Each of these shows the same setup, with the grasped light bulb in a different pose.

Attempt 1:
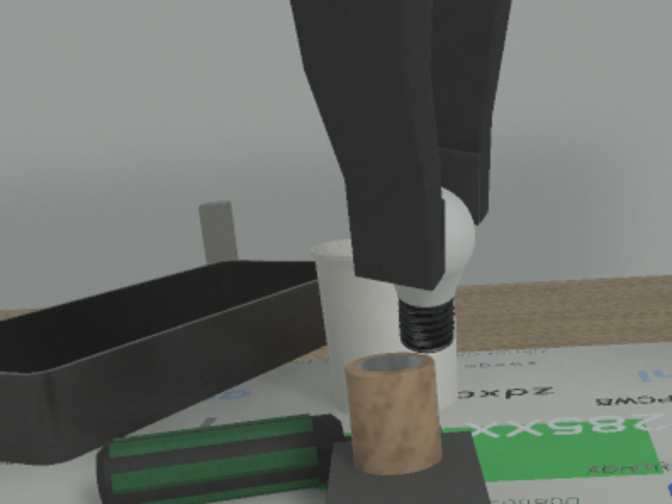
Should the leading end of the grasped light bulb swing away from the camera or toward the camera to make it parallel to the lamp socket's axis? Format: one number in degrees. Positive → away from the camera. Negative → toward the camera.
-22
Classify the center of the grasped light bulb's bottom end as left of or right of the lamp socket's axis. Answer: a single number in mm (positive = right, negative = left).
11.6
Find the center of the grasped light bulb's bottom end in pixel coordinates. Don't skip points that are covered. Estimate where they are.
[427, 338]

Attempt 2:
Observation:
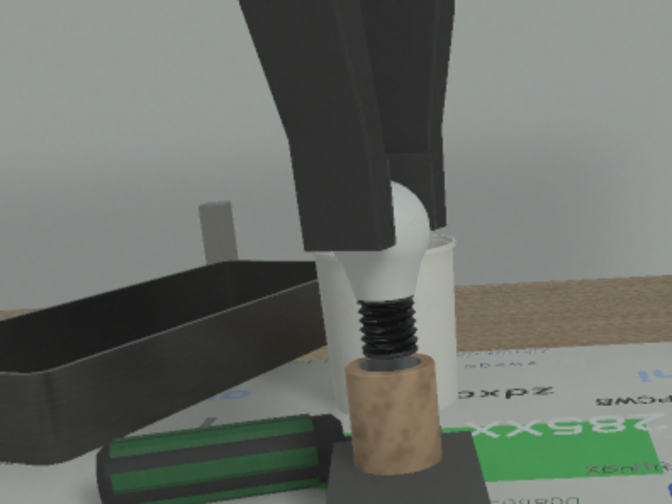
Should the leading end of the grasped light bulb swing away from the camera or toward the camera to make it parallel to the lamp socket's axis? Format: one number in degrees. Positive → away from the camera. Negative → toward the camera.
0
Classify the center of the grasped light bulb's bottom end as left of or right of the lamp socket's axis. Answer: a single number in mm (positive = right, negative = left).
0.6
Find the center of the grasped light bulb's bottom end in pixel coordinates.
[390, 352]

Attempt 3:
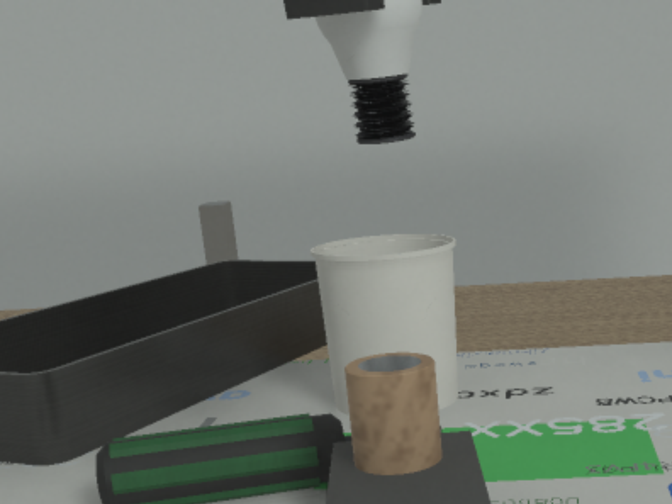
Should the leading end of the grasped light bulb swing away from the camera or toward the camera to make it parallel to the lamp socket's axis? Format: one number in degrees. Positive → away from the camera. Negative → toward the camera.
-4
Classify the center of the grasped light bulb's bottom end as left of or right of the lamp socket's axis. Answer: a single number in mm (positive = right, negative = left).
4.7
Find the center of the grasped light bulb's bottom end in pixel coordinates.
[386, 139]

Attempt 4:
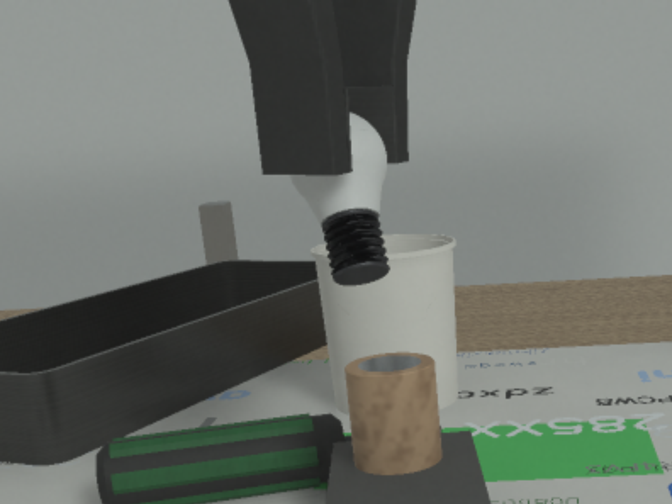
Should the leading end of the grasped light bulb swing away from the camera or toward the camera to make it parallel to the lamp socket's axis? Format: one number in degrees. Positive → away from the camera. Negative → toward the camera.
28
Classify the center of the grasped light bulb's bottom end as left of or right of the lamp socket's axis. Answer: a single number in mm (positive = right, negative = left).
-5.5
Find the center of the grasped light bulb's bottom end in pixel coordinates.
[361, 276]

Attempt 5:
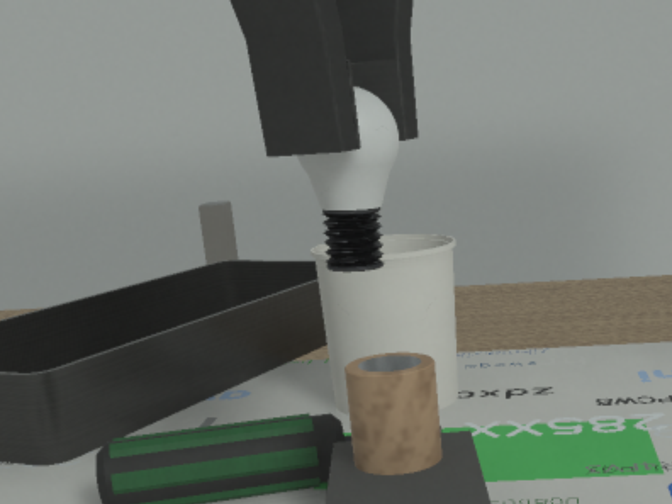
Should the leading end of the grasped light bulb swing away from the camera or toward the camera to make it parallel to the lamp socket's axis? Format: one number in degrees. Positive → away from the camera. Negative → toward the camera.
0
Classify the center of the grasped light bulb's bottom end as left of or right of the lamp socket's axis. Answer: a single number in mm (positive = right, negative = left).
-7.2
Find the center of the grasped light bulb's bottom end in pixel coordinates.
[355, 267]

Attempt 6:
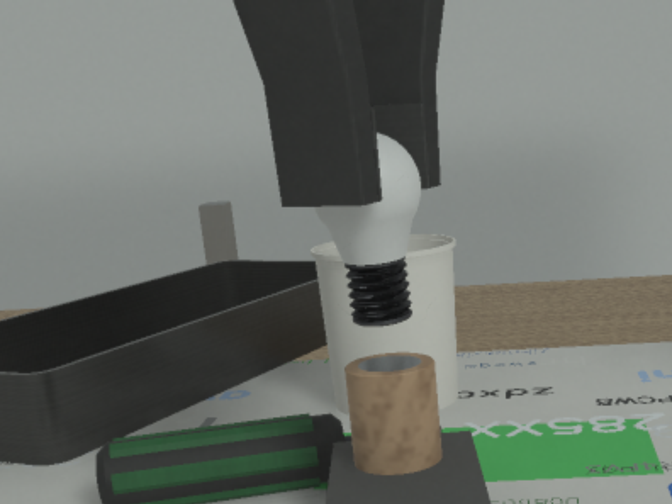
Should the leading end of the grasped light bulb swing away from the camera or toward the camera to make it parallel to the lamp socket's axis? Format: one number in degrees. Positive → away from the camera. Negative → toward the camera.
-4
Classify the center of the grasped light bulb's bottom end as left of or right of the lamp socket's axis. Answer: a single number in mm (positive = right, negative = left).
-0.8
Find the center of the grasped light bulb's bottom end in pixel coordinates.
[382, 318]

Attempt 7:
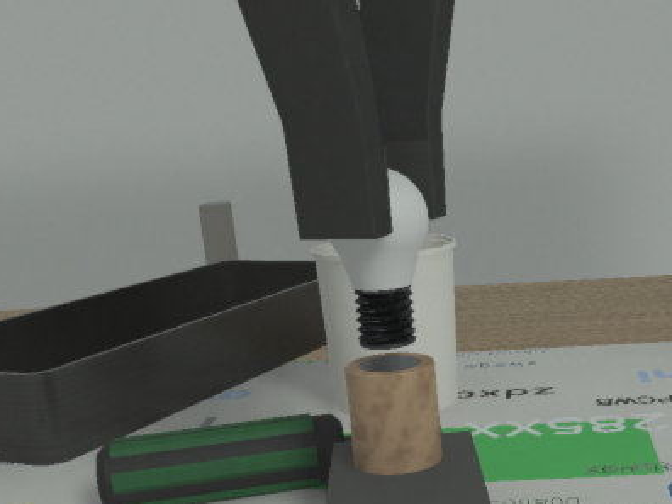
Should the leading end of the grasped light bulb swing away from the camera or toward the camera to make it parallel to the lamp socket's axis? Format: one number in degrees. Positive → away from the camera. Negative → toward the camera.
0
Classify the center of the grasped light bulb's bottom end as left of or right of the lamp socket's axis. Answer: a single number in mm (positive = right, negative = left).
0.0
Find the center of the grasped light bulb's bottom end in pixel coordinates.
[387, 343]
